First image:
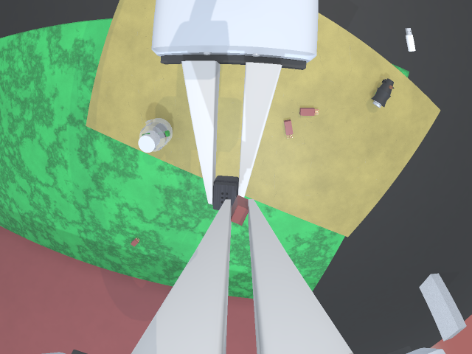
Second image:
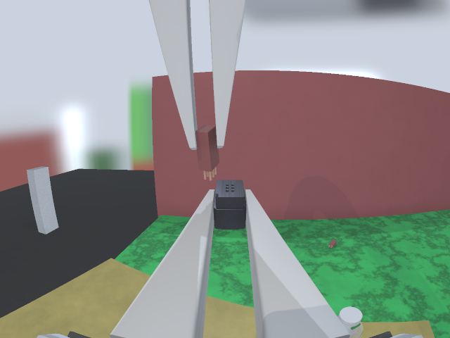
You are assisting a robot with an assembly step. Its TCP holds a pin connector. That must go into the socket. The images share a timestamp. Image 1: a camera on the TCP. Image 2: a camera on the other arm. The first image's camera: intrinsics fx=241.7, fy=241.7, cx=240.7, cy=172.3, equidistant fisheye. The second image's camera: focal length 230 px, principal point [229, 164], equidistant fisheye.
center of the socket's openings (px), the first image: [224, 198]
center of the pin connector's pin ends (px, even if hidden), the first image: [239, 201]
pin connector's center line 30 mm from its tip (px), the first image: [239, 215]
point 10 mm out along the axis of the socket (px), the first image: [223, 202]
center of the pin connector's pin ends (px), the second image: [210, 176]
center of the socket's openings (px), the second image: [229, 188]
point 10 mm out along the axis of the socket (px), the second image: [229, 173]
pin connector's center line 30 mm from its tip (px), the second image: [205, 129]
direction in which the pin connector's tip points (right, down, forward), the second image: [0.05, 0.88, 0.47]
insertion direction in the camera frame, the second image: [0.00, 0.90, 0.43]
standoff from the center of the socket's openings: 8.8 mm
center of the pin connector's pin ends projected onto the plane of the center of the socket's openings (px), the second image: [211, 188]
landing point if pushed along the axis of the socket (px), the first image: [239, 197]
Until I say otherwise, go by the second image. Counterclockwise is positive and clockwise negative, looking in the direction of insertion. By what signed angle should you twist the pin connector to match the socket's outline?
+21°
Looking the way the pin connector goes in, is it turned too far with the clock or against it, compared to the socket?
With it
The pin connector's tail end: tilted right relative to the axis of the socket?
no
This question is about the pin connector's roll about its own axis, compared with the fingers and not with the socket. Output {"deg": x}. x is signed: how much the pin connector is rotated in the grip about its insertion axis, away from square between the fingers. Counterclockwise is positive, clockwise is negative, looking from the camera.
{"deg": -24}
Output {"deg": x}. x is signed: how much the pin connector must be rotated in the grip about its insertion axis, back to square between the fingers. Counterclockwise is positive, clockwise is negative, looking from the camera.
{"deg": 24}
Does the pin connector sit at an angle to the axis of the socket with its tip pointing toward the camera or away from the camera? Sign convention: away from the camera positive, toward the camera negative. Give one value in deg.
3
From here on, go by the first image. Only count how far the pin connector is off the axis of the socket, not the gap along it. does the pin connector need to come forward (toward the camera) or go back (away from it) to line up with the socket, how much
back, 3.1 mm
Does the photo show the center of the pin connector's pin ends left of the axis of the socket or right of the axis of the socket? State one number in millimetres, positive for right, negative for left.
11.4
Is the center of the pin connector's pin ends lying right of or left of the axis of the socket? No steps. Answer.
right
